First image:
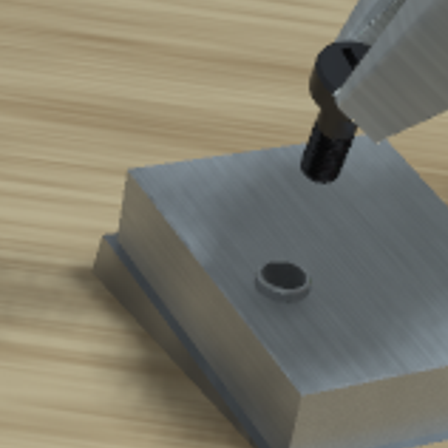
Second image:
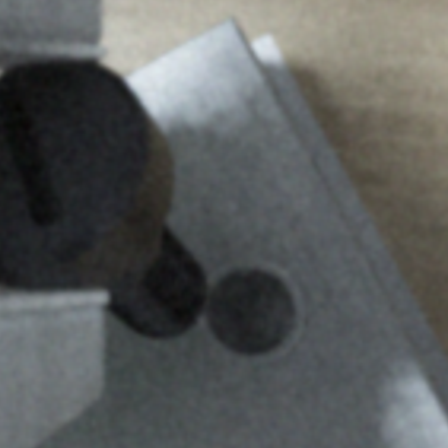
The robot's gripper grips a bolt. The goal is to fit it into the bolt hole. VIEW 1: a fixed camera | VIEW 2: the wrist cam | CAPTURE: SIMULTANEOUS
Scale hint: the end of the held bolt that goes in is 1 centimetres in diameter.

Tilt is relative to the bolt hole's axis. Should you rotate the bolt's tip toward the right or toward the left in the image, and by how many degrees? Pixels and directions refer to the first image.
Toward the right, 6°
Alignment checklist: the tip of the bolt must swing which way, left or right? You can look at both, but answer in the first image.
right
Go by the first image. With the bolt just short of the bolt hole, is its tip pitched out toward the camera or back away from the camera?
Back away from the camera
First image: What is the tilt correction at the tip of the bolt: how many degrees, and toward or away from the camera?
15° toward the camera
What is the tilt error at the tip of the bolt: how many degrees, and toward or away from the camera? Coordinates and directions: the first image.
15° away from the camera
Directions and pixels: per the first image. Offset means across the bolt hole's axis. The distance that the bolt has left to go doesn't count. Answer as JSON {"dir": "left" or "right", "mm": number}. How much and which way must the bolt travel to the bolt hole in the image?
{"dir": "left", "mm": 3}
